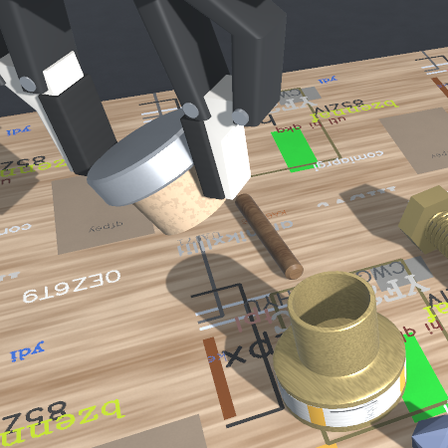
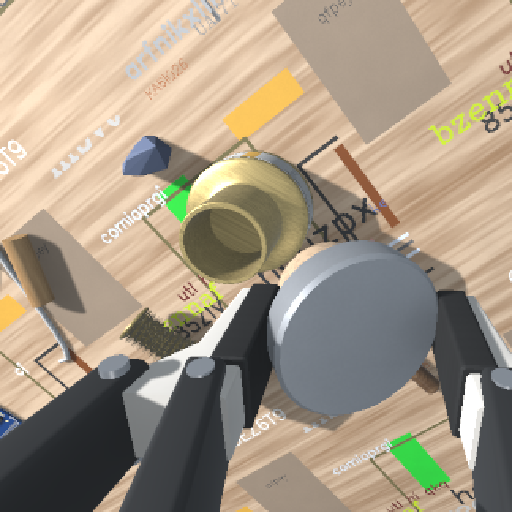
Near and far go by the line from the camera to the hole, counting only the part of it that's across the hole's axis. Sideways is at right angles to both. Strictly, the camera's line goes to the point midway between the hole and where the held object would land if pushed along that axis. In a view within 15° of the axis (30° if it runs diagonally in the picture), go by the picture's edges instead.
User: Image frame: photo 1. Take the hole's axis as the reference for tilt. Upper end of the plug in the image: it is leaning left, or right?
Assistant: left
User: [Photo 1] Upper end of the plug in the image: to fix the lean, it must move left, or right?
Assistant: right
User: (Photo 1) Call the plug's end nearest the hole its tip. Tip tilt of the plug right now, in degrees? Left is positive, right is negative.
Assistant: -23°
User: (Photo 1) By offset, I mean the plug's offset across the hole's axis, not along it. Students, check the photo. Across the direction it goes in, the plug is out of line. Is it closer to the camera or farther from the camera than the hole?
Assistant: Farther
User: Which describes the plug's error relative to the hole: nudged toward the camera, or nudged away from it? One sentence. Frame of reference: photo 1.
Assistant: It's nudged away from the camera.
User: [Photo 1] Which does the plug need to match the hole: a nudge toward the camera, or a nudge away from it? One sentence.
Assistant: It needs a nudge toward the camera.
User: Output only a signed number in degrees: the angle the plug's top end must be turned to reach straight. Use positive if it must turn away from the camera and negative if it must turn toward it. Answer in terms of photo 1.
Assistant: -13
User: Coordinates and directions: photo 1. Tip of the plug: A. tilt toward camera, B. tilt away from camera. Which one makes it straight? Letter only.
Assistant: B
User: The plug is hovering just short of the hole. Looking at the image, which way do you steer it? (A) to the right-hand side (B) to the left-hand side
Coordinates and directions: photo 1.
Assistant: A
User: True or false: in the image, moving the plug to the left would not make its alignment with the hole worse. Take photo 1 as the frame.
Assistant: False
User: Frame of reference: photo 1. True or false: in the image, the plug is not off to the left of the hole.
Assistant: False
